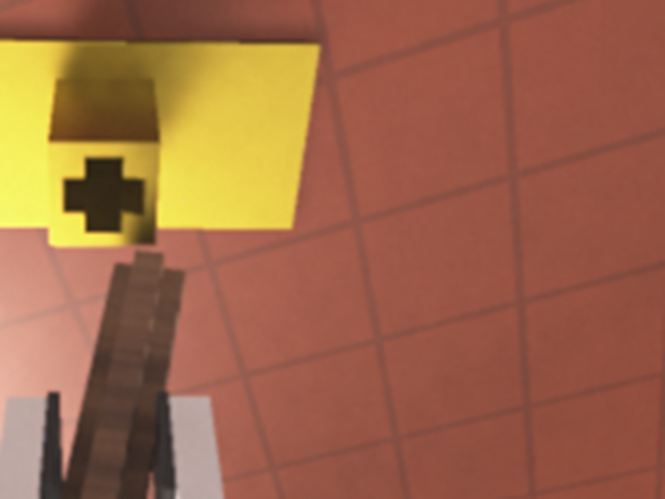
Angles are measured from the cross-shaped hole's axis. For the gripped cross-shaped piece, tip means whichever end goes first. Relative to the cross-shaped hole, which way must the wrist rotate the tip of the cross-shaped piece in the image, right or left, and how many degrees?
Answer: Left, 11 degrees
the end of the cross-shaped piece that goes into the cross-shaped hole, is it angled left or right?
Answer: right
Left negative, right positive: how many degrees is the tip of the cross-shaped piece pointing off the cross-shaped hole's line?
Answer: 11°
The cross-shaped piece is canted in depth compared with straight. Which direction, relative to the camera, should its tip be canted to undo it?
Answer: Away from the camera
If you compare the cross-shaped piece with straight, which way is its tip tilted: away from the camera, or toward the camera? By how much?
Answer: Toward the camera, 18 degrees
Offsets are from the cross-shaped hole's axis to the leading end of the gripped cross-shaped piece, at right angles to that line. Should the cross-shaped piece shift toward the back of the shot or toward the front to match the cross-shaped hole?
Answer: Toward the front
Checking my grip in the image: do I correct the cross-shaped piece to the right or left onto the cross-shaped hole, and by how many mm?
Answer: Left, 8.1 mm
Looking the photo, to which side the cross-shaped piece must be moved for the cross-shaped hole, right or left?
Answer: Left
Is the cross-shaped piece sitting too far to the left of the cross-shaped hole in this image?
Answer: No
